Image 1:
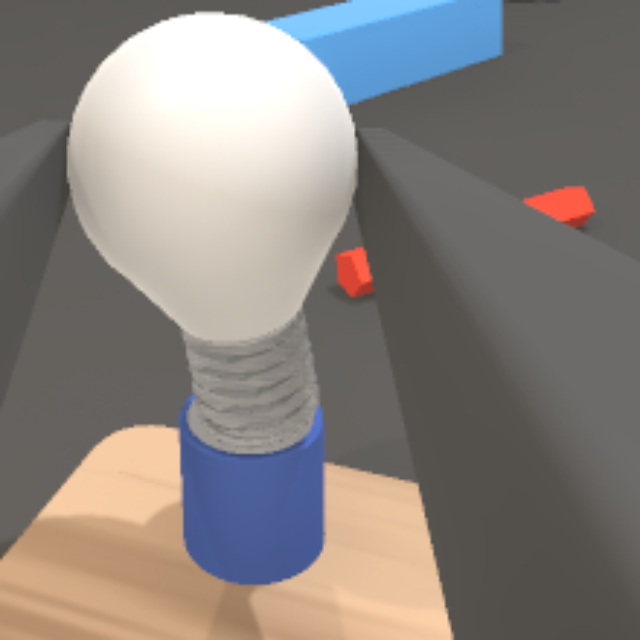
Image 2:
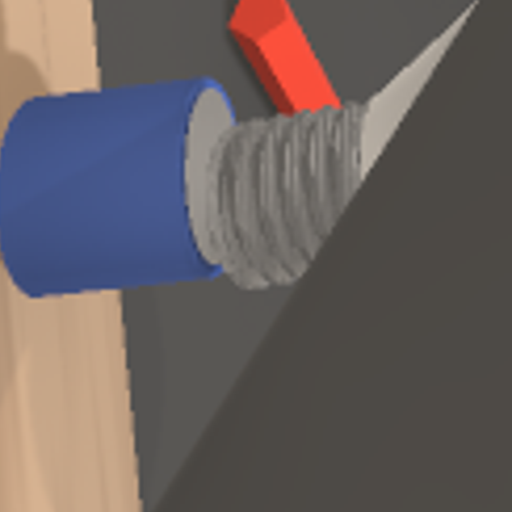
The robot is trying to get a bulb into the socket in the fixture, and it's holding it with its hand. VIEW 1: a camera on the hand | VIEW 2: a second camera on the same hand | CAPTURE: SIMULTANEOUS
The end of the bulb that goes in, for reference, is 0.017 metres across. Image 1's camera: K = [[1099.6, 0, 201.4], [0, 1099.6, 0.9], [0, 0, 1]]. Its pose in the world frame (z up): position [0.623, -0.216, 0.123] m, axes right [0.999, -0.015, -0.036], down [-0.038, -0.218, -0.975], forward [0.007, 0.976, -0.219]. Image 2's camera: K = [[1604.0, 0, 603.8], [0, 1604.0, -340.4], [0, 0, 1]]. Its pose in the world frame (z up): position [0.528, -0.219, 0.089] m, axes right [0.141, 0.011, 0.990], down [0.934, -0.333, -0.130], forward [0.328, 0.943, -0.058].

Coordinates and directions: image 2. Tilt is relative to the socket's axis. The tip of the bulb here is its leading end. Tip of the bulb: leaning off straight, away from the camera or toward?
Away

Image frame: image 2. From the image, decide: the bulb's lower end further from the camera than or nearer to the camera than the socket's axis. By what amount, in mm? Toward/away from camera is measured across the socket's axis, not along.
Nearer, 3 mm

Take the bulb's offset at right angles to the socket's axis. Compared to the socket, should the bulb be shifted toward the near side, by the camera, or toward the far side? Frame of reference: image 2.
Toward the far side, 3 mm.

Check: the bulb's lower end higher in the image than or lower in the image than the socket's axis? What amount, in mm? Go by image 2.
Lower, 3 mm

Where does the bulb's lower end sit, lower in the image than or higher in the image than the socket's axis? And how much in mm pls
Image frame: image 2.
Lower, 3 mm
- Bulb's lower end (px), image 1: (259, 409)
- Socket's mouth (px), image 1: (250, 414)
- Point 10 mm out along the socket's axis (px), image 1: (248, 350)
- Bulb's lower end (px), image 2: (240, 206)
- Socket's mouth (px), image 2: (214, 175)
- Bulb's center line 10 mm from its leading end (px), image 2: (330, 189)
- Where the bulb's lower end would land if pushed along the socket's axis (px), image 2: (206, 209)
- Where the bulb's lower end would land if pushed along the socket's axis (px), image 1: (259, 432)

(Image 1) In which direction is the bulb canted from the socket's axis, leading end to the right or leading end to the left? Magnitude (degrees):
Right, 8°

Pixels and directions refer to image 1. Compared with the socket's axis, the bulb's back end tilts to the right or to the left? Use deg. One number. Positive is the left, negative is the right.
8
